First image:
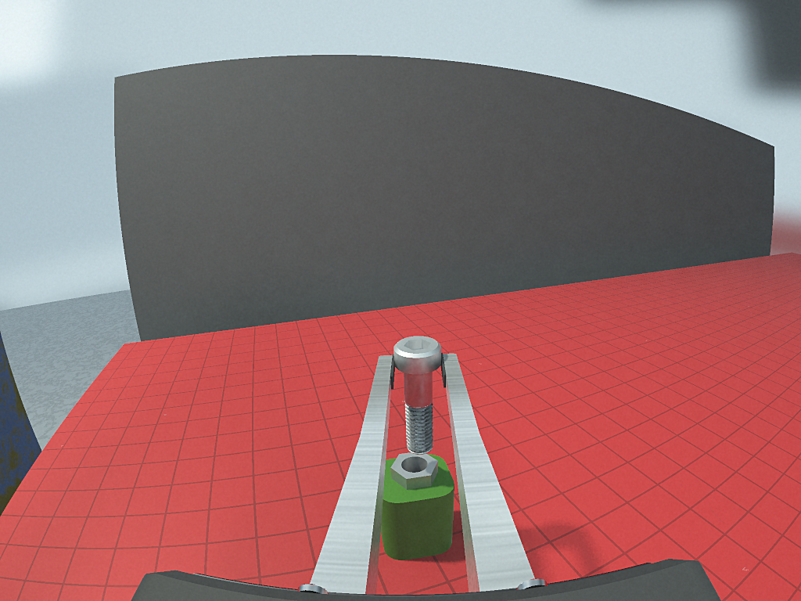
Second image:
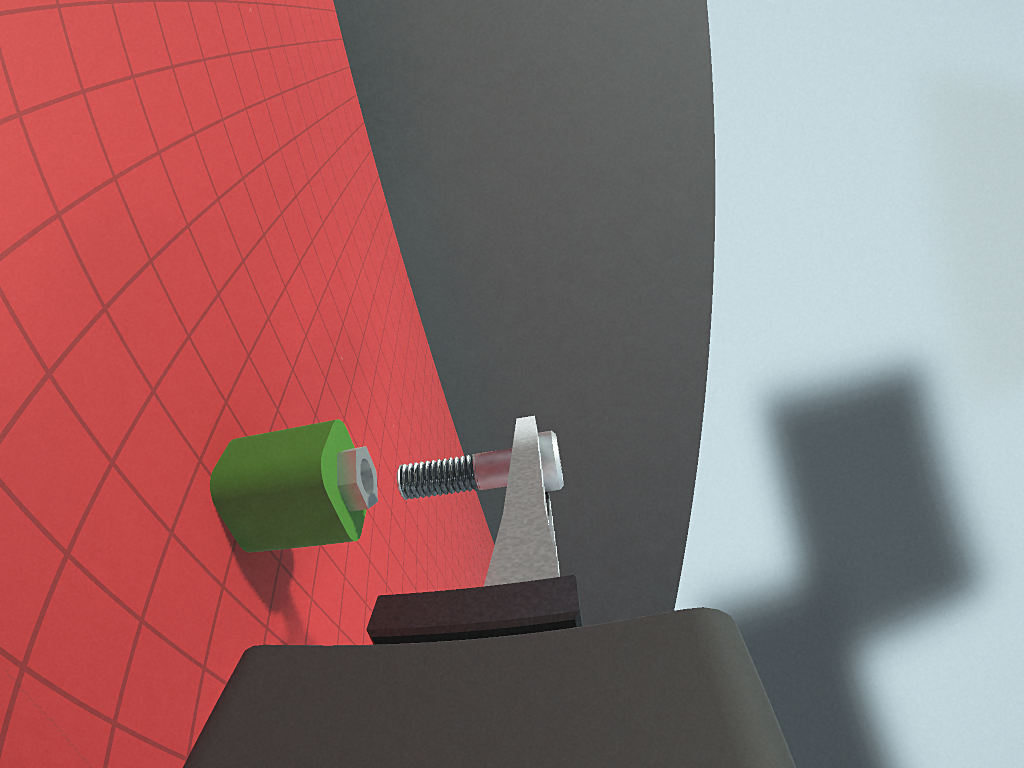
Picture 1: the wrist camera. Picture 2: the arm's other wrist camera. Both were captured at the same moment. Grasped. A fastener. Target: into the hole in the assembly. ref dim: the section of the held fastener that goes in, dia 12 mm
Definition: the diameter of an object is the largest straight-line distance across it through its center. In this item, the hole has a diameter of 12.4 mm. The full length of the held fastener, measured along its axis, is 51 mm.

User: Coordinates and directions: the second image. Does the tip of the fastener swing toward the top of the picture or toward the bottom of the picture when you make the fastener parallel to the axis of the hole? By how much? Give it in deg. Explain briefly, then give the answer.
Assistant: Tip at (402, 482)
50 mm back along its center line: (556, 460)
If it were straight, that would be at (555, 455)
The difference has a component of 4.5 px toward the bottom of the picture
At about 3.19 px/mm, that's 4.5 / 3.19 = 1.4 mm
Its tail end leans asin(1.4 / 50) = 2° that way, so its tip points toward the top of the picture
So: Down, 2°
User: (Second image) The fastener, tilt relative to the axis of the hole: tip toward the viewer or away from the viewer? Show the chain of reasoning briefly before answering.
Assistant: If it were straight, the fastener would be seen about 75° from end-on
It's seen about 72° from end-on
Its tail end leans 75 - 72 = 3° toward the viewer, so its tip points away from the viewer
So: Away
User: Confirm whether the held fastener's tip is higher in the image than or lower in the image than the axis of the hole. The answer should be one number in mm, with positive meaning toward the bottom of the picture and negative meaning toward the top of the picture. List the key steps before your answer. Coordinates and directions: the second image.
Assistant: Tip at (402, 482), hole at (367, 476)
Gap along the axis ≈ 12.0 mm
Pushed straight in, it lands at (367, 487)
Its miss has a component of 10.9 px toward the bottom of the picture
Scale that way ≈ 3.03 px/mm
Offset = 10.9 / 3.03 = 3.6 mm
So: 3.6
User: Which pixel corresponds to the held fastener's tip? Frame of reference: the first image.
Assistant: (419, 447)
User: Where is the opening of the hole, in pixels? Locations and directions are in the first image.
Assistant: (414, 464)
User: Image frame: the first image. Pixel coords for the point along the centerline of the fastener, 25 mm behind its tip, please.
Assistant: (418, 400)
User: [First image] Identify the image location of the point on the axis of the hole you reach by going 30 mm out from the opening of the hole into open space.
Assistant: (412, 410)
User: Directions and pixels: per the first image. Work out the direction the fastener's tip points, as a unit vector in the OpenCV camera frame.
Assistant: [0.04, 0.94, 0.33]
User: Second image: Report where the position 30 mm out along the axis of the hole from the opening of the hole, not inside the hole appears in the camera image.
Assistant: (454, 462)
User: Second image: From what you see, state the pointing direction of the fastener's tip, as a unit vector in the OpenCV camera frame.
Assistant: [-0.98, 0.16, 0.08]
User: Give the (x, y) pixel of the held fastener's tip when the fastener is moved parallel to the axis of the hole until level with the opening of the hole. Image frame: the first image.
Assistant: (420, 467)
